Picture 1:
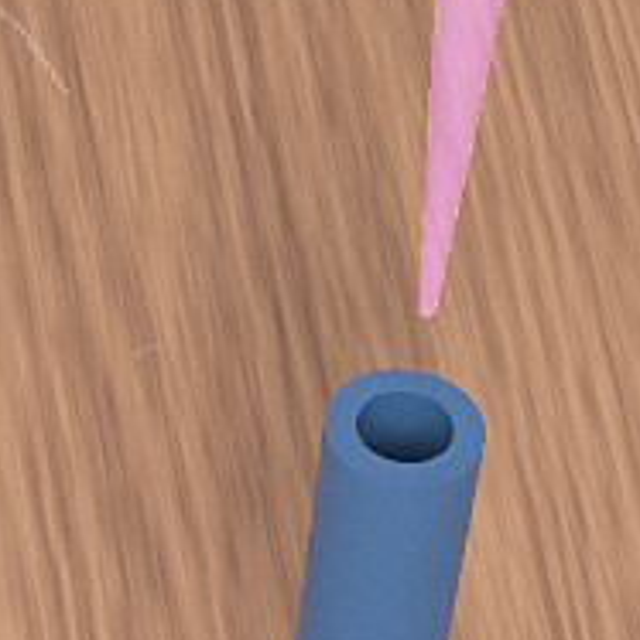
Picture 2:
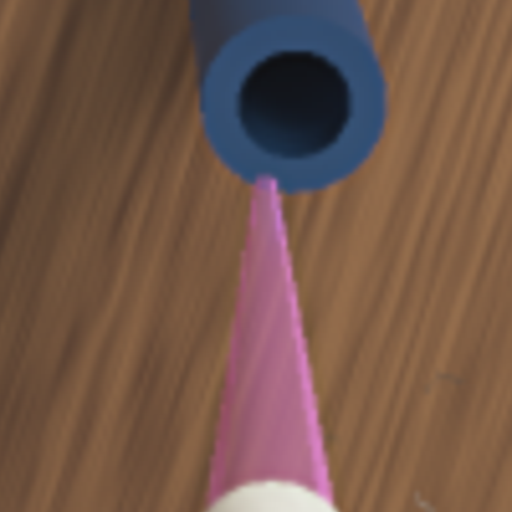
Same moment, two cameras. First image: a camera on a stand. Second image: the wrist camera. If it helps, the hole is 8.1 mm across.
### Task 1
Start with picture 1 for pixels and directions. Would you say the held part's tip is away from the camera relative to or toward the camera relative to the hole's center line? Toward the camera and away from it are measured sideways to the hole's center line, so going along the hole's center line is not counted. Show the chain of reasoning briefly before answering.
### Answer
Picture 1: tip at (426, 311), hole at (405, 426)
Picture 2: tip at (265, 184), hole at (294, 104)
Let g be the gap along the axis, d the offset away from picture 1's camera, and s the offset to the right in picture 1
s ≈ 0.3 mm
In picture 1 it looks 9.5 mm out along the axis: 0.68 g + 0.73 d = 9.5
In picture 2 it looks -3.1 mm across the axis (right is positive): -0.78 d - 0.62 s = -3.1
Solving: g = 10.0 mm, d = 3.7 mm
=> Away
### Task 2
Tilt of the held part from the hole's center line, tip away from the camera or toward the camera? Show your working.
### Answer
Tip at (426, 311)
20 mm back along its center line: (454, 111)
If it were straight, that would be at (456, 127)
The difference has a component of 16.3 px away from the camera
At about 8.68 px/mm, that's 16.3 / 8.68 = 1.9 mm
Its back end leans asin(1.9 / 20) = 5° that way, so its tip points toward the camera
=> Toward
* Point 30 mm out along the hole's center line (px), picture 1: (447, 158)
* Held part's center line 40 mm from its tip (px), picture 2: (269, 463)
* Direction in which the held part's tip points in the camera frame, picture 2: [-0.09, -0.35, 0.93]
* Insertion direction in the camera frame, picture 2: [-0.13, -0.27, 0.95]
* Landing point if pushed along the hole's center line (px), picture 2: (257, 142)
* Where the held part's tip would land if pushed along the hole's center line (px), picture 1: (413, 394)
